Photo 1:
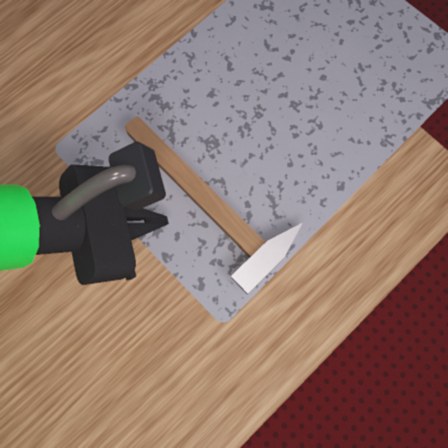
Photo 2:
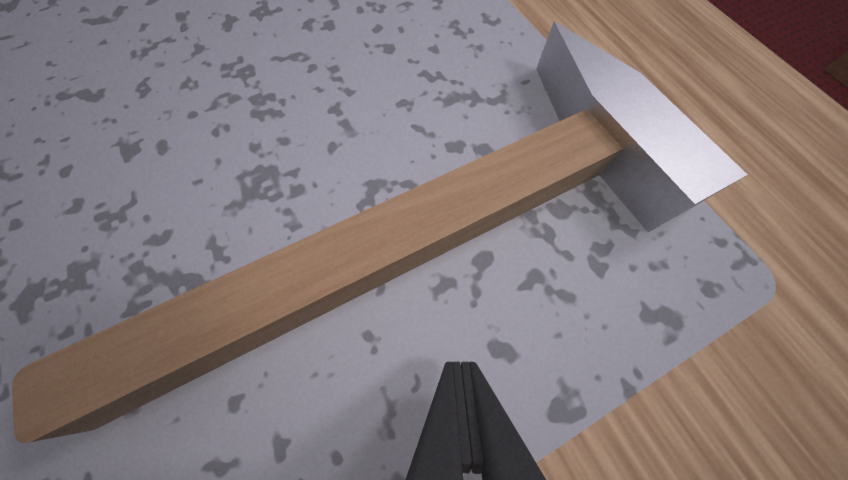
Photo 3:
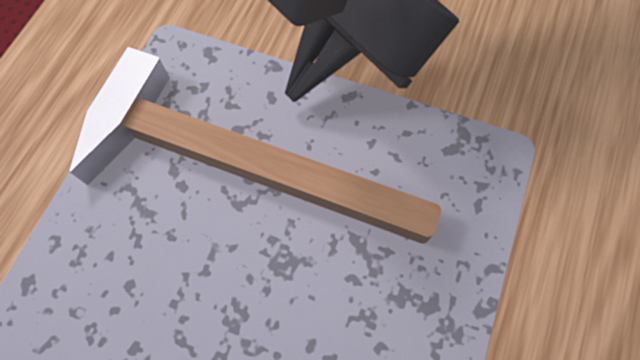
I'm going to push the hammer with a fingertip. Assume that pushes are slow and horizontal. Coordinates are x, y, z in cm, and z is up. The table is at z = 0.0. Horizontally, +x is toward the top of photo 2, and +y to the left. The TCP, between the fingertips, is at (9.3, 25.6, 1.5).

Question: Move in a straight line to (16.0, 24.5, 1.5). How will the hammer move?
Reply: It slides, and turns clockwise by about 15° (seen from above).

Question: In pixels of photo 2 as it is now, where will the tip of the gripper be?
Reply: (483, 170)

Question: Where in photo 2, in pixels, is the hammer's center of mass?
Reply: (595, 146)
